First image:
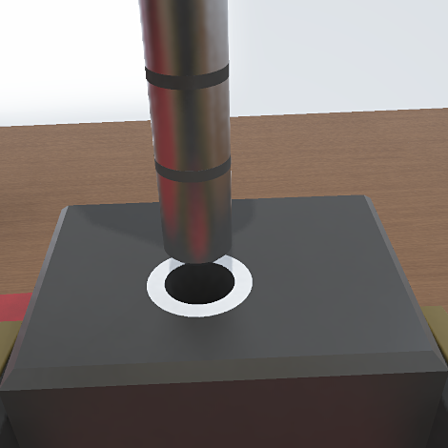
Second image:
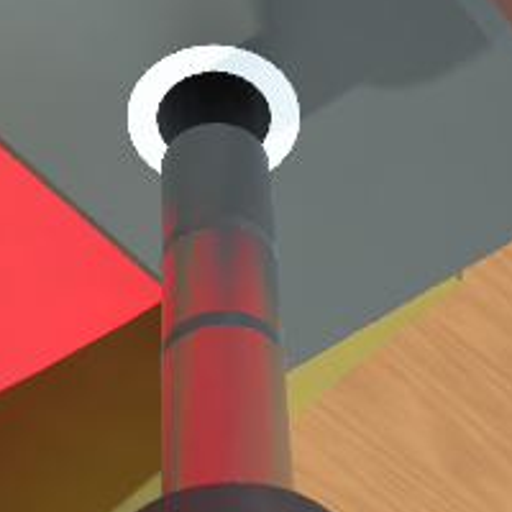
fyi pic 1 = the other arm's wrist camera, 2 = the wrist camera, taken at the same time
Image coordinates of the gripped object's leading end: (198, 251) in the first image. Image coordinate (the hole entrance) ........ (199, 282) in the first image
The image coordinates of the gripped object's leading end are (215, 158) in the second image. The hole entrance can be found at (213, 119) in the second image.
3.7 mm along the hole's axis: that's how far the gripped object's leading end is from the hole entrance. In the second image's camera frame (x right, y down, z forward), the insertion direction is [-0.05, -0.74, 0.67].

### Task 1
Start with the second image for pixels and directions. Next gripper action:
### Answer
It's lined up and straight, so guide it straight in.
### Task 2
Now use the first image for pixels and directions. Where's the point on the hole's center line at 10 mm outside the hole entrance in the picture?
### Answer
(194, 191)
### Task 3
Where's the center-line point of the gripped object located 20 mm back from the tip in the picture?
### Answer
(184, 26)
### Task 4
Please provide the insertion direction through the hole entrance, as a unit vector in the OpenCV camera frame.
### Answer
[0.01, 0.78, 0.62]
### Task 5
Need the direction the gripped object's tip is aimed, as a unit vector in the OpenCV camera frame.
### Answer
[0.01, 0.78, 0.62]
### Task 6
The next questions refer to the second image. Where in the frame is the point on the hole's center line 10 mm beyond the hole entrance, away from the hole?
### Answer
(217, 227)
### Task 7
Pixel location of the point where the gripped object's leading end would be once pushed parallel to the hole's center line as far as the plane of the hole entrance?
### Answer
(213, 120)
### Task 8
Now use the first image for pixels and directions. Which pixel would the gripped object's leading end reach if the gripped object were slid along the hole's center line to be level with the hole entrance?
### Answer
(200, 282)
